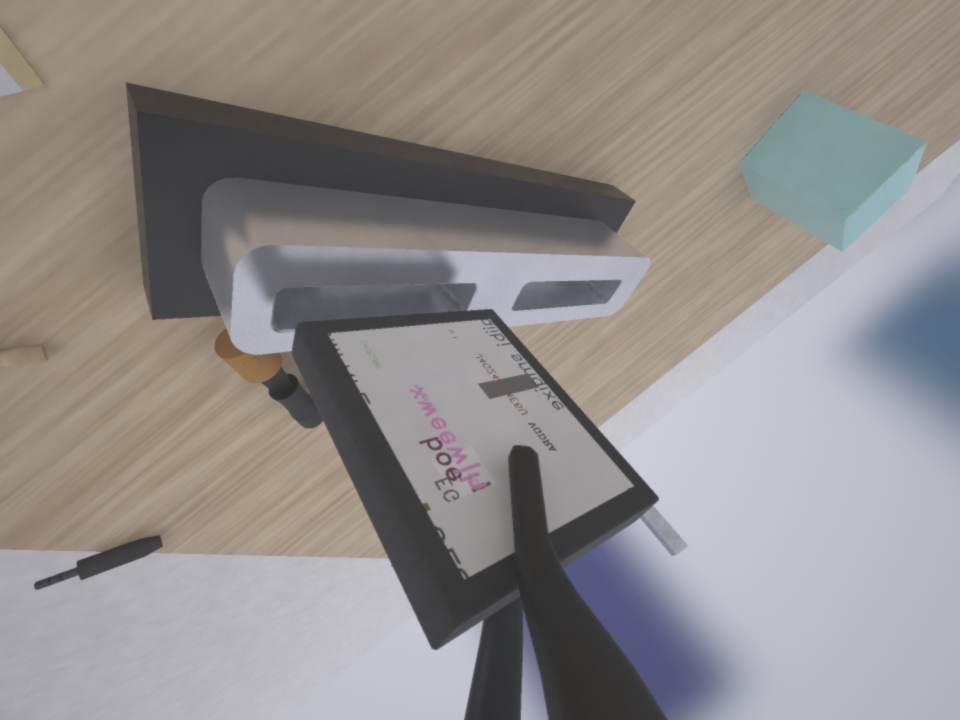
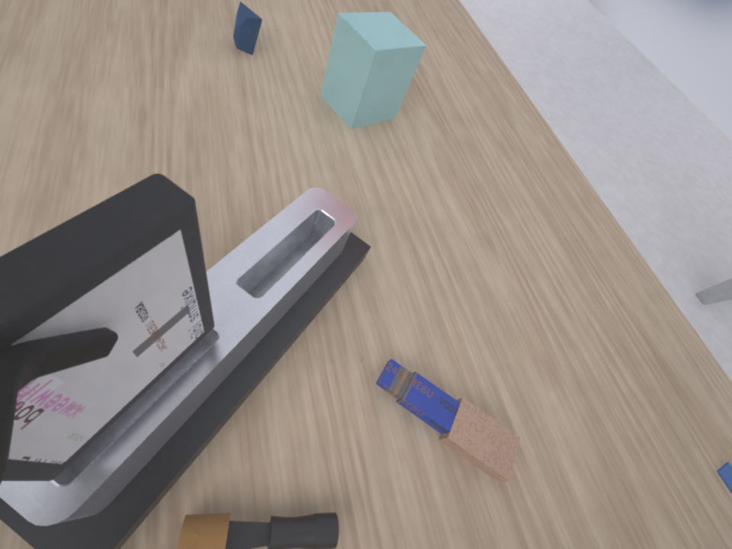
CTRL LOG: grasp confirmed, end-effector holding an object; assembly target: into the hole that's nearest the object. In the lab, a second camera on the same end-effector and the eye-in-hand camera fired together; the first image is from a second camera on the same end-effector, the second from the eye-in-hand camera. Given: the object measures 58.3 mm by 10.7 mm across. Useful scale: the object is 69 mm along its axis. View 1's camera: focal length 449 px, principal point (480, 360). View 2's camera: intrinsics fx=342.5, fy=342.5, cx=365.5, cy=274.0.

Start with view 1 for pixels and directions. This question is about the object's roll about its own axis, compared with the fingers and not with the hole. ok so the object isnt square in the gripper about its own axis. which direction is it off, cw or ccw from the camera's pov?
cw
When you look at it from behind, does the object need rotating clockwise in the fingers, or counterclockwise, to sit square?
counterclockwise
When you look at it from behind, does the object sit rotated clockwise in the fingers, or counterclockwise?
clockwise
